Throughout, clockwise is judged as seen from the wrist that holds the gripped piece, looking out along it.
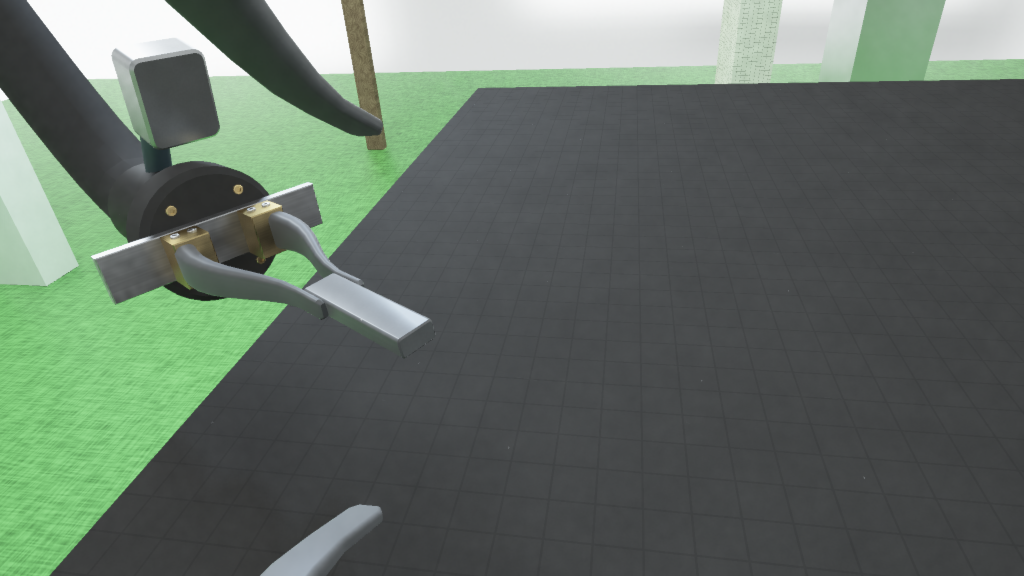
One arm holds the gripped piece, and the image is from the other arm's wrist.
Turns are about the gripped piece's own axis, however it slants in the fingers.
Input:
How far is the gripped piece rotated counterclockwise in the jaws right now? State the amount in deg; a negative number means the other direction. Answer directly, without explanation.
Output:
-4.9

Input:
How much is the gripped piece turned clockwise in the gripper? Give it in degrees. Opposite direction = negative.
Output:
4.9
